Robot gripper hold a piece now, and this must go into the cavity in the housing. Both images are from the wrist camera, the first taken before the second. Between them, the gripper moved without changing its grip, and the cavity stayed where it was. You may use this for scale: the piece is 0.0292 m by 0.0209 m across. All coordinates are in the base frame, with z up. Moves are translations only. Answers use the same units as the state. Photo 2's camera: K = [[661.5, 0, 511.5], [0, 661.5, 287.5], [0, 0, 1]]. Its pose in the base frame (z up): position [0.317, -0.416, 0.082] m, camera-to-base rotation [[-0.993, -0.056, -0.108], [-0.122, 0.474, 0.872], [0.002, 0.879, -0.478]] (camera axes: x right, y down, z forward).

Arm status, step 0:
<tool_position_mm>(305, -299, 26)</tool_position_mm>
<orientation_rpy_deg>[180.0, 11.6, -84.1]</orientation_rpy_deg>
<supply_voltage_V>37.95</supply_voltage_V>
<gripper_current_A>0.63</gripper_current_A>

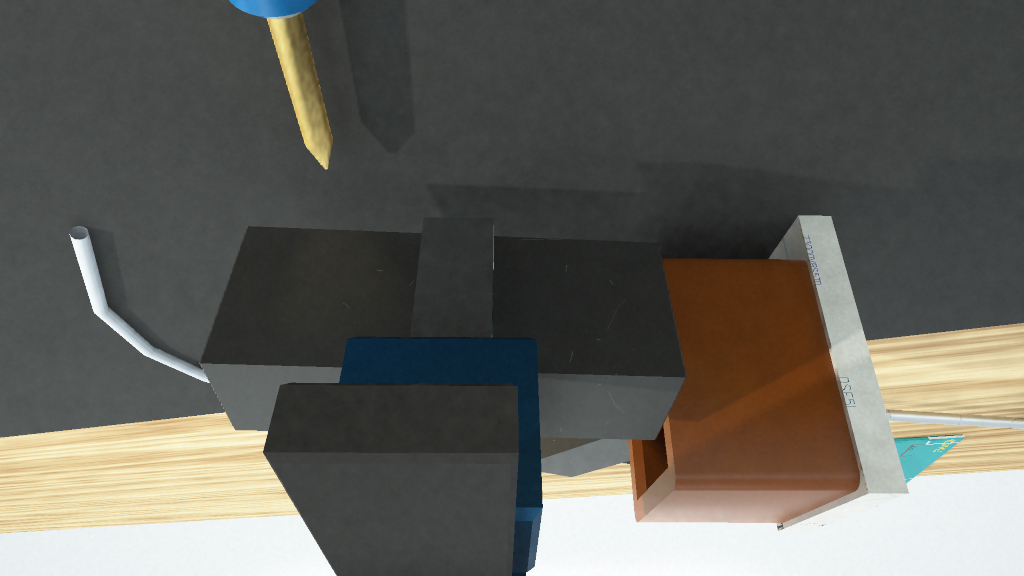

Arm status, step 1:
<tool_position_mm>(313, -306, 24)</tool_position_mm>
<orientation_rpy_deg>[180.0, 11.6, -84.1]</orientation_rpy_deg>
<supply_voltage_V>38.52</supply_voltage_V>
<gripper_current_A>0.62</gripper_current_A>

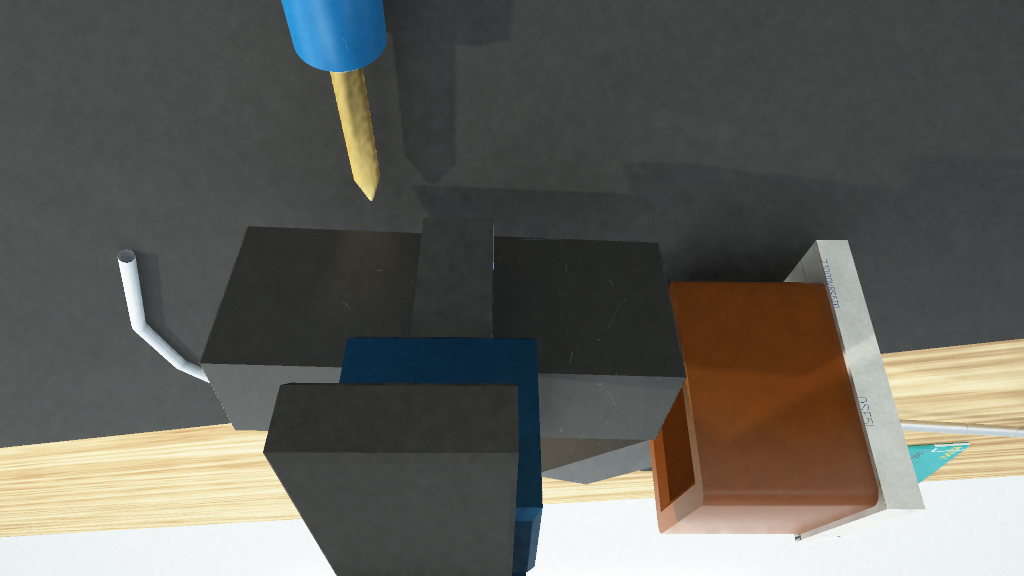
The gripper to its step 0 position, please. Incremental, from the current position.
(-8, 7, 2)
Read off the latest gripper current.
0.62 A
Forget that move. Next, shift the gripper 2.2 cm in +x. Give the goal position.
(335, -306, 24)
